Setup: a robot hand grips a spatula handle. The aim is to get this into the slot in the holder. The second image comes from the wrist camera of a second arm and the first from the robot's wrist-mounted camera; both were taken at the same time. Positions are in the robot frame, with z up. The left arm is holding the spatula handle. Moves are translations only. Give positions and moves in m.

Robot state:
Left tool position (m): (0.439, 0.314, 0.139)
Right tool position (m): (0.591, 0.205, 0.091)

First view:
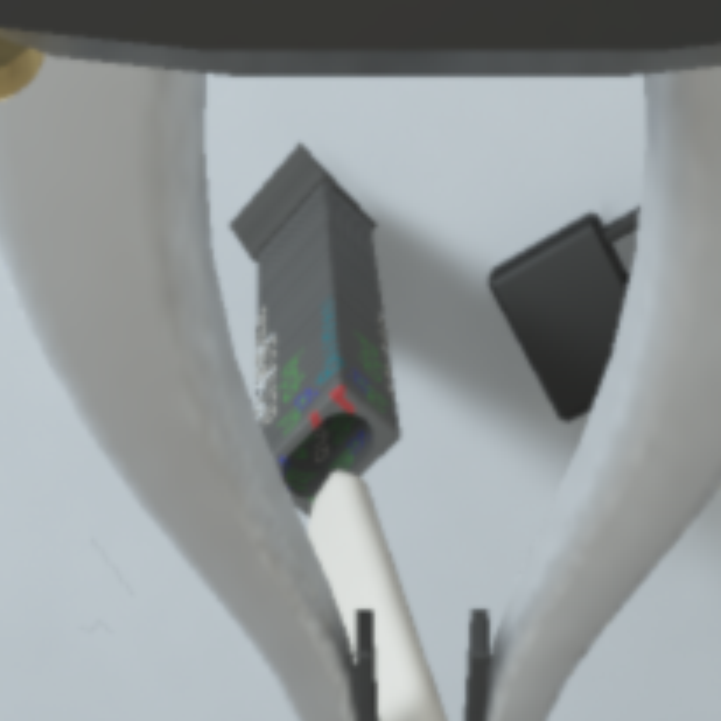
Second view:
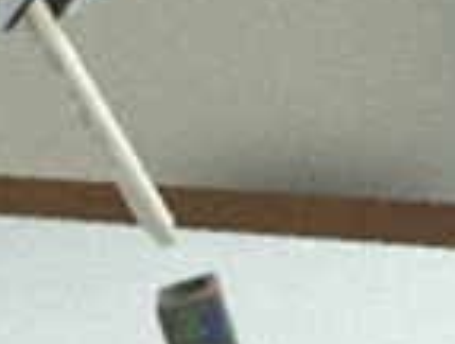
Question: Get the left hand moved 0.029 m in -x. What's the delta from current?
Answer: (-0.029, 0.000, 0.000)
